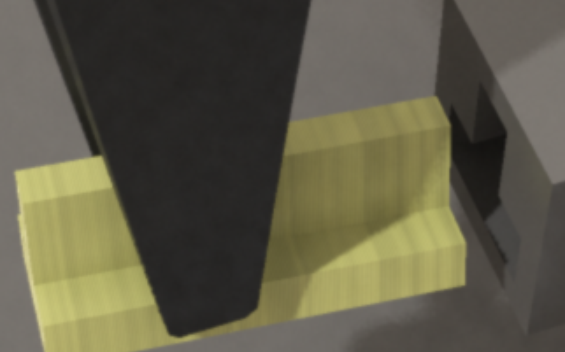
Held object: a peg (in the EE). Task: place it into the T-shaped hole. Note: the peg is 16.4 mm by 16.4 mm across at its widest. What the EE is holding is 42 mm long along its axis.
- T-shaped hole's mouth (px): [486, 161]
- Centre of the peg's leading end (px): [442, 172]
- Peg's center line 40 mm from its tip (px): [47, 247]
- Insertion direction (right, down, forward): [0.93, -0.25, 0.28]
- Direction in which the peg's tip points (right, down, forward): [0.96, -0.17, 0.23]
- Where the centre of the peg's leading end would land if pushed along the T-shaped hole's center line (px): [486, 160]
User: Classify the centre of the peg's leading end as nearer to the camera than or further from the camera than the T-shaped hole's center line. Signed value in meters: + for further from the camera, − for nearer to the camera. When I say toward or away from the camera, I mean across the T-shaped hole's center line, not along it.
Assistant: -0.0001
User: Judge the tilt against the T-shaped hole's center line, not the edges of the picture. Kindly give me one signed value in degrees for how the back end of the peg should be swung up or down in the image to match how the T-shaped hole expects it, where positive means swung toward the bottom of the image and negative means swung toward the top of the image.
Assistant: +5°
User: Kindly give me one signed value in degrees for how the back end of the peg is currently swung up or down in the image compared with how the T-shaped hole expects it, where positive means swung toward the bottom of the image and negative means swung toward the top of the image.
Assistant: -5°
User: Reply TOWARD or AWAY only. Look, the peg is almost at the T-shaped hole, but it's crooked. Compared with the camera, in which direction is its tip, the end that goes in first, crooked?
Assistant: TOWARD
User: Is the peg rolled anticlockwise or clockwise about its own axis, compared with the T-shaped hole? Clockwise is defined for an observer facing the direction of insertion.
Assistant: Anticlockwise
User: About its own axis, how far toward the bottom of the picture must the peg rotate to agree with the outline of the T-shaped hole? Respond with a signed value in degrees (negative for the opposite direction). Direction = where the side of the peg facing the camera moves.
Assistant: 13
